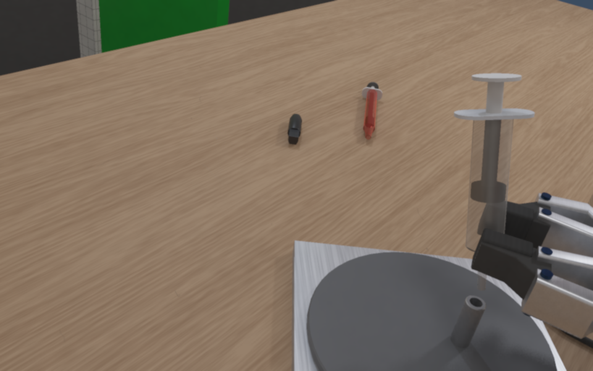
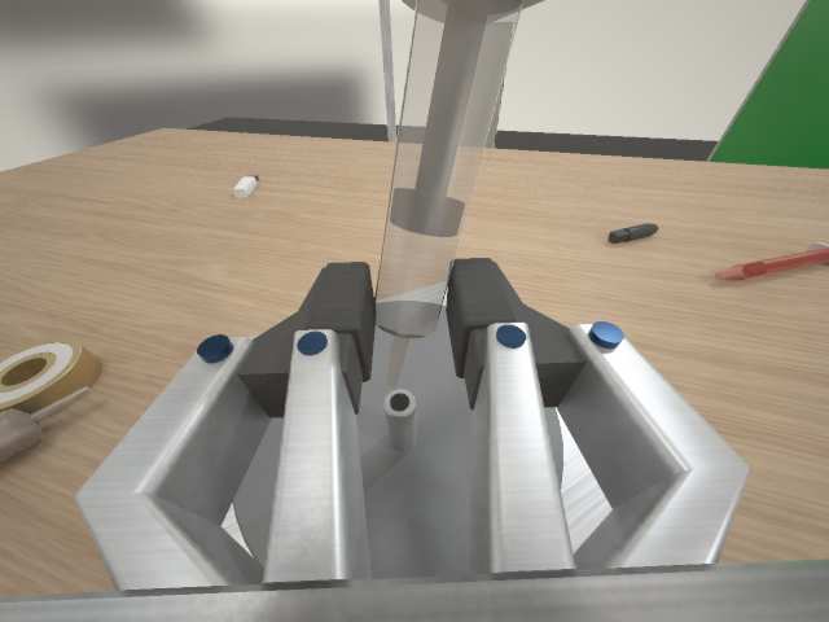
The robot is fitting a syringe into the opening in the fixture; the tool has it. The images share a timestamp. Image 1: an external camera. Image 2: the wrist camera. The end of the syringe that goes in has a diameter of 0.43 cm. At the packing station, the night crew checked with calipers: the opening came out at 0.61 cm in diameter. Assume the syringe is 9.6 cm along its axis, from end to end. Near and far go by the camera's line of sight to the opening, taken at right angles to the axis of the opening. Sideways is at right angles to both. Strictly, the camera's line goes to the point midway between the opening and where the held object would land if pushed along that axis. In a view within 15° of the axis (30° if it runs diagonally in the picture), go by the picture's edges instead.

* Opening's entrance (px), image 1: (476, 302)
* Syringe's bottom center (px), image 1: (481, 288)
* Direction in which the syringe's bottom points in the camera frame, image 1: [0.03, 0.96, 0.28]
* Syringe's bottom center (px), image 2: (391, 382)
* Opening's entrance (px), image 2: (399, 401)
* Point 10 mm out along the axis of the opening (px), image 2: (397, 383)
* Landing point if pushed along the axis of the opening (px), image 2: (394, 400)
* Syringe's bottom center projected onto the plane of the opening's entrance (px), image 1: (474, 304)

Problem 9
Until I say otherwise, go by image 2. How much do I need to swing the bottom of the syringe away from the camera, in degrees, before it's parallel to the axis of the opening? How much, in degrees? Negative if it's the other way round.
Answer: 13

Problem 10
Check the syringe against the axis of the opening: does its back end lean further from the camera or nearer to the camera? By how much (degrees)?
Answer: 13° further

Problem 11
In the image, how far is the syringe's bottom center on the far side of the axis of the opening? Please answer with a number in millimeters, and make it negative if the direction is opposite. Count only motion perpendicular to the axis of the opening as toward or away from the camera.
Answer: 0.7

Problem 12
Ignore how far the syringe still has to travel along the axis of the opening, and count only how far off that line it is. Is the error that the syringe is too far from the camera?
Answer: Yes

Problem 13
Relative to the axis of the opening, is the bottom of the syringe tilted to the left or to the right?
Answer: Left

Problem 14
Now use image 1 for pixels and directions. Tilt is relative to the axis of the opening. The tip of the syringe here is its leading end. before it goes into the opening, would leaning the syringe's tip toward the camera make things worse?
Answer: yes

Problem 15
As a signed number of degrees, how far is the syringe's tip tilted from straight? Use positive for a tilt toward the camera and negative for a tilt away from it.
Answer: +10°
